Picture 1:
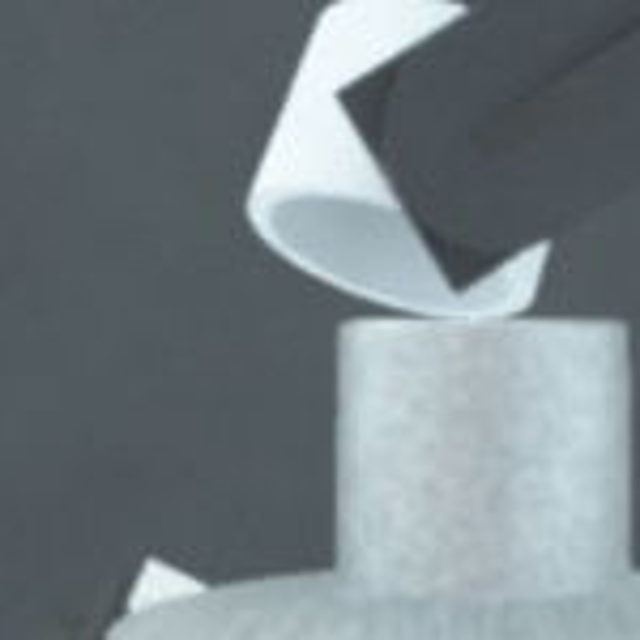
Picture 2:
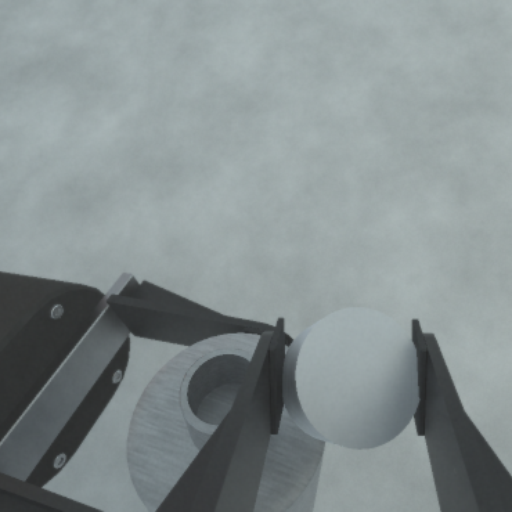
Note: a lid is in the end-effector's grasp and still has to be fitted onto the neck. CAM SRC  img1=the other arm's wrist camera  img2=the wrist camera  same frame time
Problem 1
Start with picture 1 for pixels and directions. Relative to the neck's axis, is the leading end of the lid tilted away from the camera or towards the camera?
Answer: towards

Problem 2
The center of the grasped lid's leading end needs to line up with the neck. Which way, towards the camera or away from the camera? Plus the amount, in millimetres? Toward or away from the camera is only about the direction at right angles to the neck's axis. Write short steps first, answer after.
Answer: Picture 1: leading end at [388, 256], neck at [483, 322]
Picture 2: leading end at [336, 378], neck at [224, 387]
Let g be the gap along the axis, d the offset away from picture 1's camera, and s the offset to the right in picture 1
s ≈ -8.4 mm
In picture 1 it looks 6.5 mm out along the axis: 1.0 g - 0.02 d = 6.5
In picture 2 it looks 27.6 mm across the axis (right is positive): 0.81 d - 0.58 s = 27.6
Solving: g = 7.1 mm, d = 28.1 mm
Answer: 28.1 mm towards

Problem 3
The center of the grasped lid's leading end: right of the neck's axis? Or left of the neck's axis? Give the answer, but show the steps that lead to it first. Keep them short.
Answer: Leading end at [388, 256], neck at [483, 322]
Gap along the axis ≈ 7.2 mm
Pushed straight on, it lands at [387, 329]
Its miss has a component of 94.6 px left
Scale that way ≈ 11.2 px/mm
Offset = 94.6 / 11.2 = 8.4 mm
Answer: left

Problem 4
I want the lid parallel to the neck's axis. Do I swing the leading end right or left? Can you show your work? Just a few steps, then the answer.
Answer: Leading end at [388, 256]
10 mm back along its center line: [418, 168]
If it were straight, that would be at [389, 156]
The difference has a component of 29.3 px right
At about 9.96 px/mm, that's 29.3 / 9.96 = 2.9 mm
Its tail end leans asin(2.9 / 10) = 17° that way, so its leading end points left
Answer: right
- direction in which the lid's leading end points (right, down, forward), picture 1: [-0.28, 0.87, -0.40]
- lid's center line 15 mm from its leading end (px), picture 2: [352, 375]
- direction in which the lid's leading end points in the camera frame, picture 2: [-0.28, 0.39, 0.88]
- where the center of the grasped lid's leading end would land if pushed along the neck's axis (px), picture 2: [334, 389]
